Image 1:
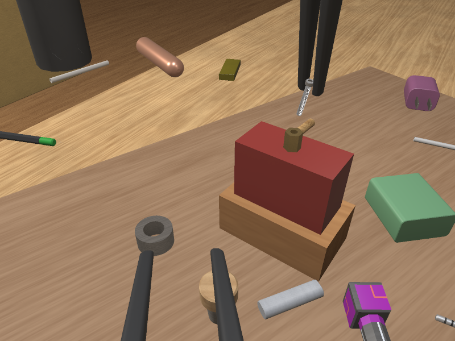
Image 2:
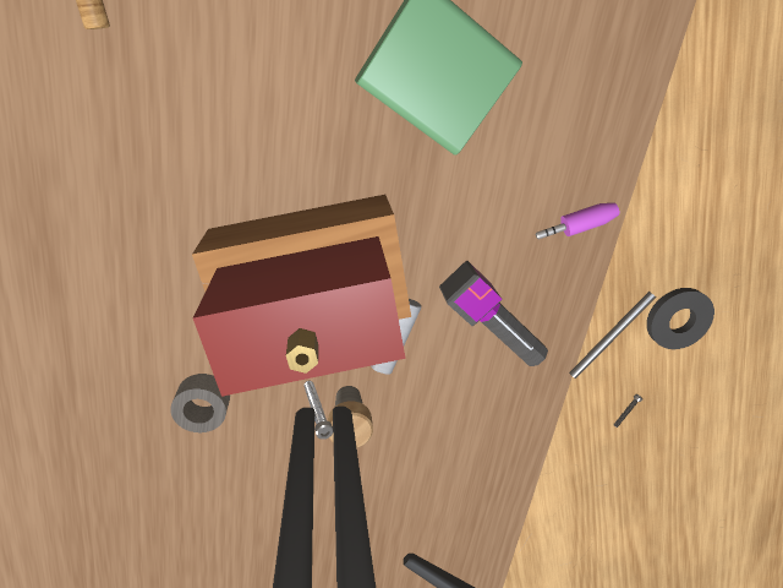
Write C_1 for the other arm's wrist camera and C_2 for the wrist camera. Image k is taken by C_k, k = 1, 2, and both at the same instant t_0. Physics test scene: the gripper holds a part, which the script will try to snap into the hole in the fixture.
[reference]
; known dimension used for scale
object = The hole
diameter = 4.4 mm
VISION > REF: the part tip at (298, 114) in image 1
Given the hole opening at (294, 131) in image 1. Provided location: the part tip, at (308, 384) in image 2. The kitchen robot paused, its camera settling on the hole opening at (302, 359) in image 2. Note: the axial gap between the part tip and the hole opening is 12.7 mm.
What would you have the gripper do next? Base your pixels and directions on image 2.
Tilt the part's rear end 12° to the left, pivoting on its tip. Shift the part 2.4 mm to the left and 0.7 mm toward the viewer. Then push it straight in.

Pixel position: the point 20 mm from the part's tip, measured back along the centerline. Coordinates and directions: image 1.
(309, 84)

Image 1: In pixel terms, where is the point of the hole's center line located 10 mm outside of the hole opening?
(296, 116)

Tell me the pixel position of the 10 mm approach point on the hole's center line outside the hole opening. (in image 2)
(300, 377)

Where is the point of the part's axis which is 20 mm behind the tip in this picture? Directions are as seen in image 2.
(323, 427)

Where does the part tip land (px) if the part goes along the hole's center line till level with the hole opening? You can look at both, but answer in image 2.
(309, 361)

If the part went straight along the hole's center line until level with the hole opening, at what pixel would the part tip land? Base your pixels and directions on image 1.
(296, 133)

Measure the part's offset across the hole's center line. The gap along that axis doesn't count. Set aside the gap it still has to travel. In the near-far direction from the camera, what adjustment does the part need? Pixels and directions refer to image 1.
Move it farther from the camera.
